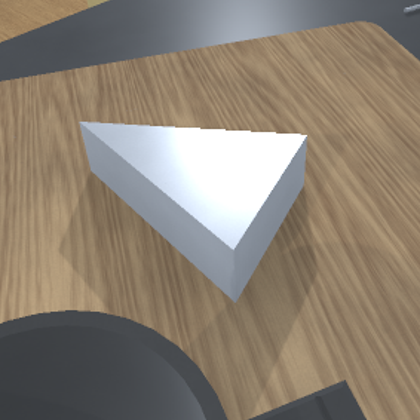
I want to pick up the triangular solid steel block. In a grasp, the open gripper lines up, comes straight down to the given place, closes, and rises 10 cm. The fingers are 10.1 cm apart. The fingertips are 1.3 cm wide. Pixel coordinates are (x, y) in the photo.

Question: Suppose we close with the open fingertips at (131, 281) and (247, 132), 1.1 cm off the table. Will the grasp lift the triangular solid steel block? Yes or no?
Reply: Yes
